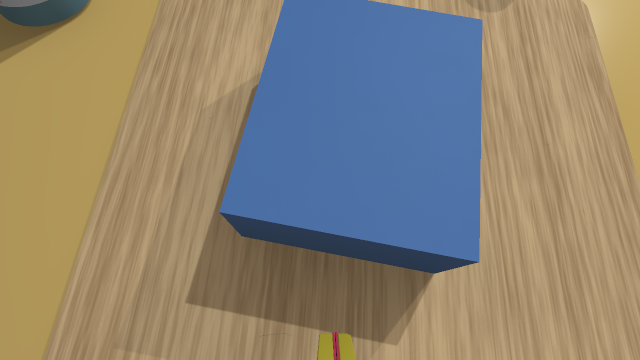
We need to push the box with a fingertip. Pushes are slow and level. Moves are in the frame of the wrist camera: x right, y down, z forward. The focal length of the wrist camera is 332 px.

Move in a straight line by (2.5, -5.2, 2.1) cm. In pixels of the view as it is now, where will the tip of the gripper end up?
(391, 191)

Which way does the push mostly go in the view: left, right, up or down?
up

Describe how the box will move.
It slides, and turns counterclockwise by about 10° (seen from above).

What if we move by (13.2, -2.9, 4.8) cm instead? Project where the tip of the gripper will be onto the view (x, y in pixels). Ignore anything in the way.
(593, 234)

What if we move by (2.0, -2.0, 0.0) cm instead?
(390, 283)
